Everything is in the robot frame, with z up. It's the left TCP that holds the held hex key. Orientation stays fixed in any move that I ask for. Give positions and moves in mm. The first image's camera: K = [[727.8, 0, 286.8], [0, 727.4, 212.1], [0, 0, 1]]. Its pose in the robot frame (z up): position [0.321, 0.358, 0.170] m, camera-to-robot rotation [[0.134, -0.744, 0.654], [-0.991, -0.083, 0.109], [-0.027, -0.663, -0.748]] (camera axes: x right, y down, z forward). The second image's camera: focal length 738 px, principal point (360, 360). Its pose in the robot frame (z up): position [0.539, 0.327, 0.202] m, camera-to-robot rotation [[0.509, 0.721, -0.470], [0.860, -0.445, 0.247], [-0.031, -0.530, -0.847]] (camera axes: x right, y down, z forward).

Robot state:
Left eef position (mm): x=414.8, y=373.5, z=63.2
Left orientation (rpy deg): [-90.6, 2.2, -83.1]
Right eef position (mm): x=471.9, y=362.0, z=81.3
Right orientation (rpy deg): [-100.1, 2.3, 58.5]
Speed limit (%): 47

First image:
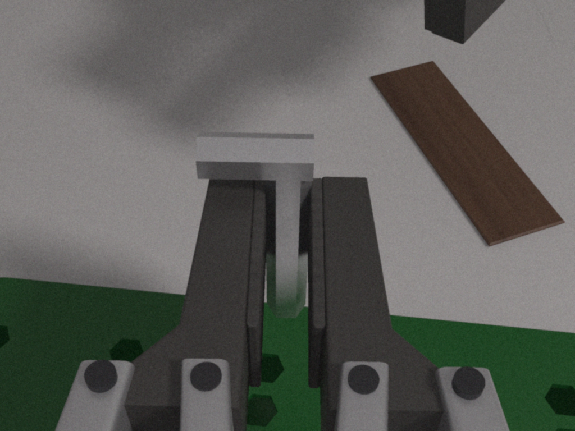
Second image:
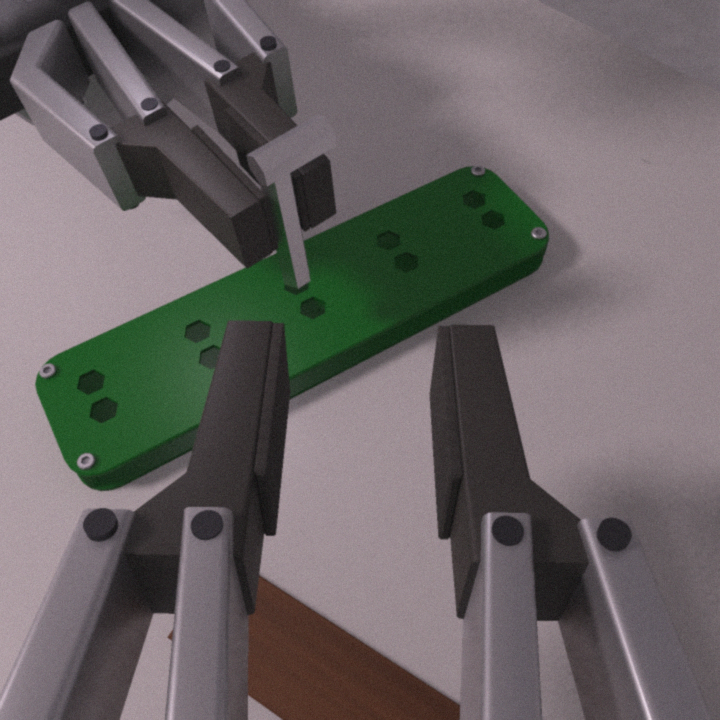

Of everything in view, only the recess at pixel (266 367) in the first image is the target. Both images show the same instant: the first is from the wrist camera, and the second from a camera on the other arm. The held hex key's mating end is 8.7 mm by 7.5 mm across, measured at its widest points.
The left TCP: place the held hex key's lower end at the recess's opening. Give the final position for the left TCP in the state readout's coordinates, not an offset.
x=411.2, y=378.5, z=40.7
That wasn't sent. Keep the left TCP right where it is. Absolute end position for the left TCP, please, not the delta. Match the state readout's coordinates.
x=414.8, y=373.5, z=63.2
